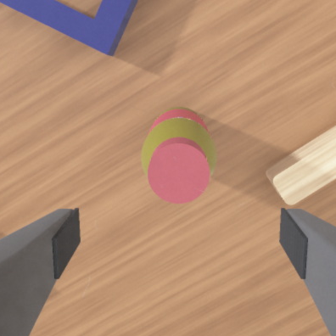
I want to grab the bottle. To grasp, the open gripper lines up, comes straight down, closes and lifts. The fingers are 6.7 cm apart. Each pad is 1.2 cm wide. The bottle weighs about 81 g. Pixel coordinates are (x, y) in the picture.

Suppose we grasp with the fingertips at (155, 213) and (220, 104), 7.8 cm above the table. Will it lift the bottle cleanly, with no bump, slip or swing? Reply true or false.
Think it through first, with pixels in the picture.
Way in: clear.
The fingers overlap it by 2.6 cm from their tips.
Width at the pads: 3.5 cm
Once gripped, the pads press on it about 25° from head-on.
Weight: about 81 g
Center of mass: (179, 147), 0.4 cm horizontally from the middle of where it's gripped
The pads can hold that.
Answer: true
